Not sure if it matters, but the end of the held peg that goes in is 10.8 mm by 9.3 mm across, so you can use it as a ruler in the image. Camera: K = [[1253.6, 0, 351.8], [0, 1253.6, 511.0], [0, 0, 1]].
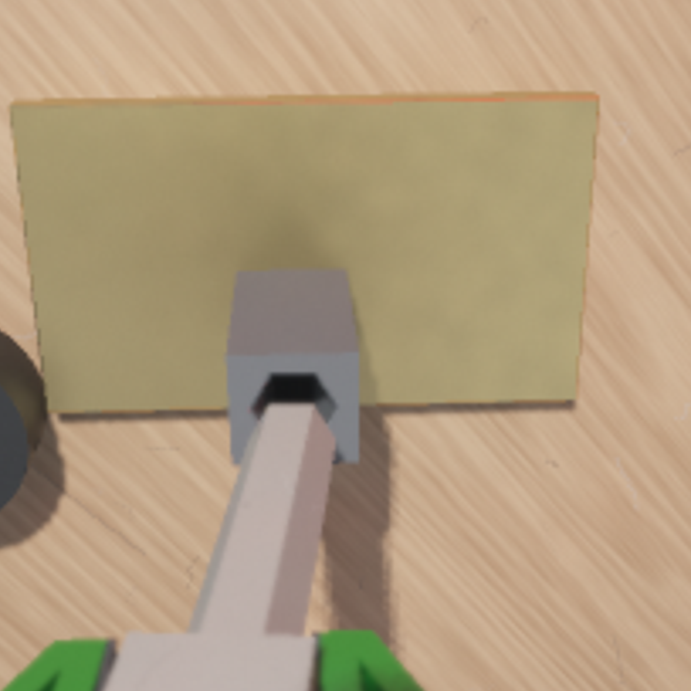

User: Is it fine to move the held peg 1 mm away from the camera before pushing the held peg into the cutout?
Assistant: Not yet. Tilt the held peg's rear end 6° right, pivoting on its tip. Then make that move, and guide it straight in.
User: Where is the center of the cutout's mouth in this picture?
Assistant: (294, 410)
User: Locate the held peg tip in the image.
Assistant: (292, 439)
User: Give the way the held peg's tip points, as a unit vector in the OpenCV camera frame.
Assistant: [0.05, -0.45, 0.89]
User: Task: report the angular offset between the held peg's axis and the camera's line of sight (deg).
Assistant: 24
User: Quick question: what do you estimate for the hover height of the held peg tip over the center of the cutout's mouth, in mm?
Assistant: 13
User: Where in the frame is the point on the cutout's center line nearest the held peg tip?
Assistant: (294, 448)
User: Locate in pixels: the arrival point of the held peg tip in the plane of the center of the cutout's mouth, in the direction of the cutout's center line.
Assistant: (292, 402)
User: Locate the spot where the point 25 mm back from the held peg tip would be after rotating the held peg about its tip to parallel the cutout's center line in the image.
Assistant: (293, 533)
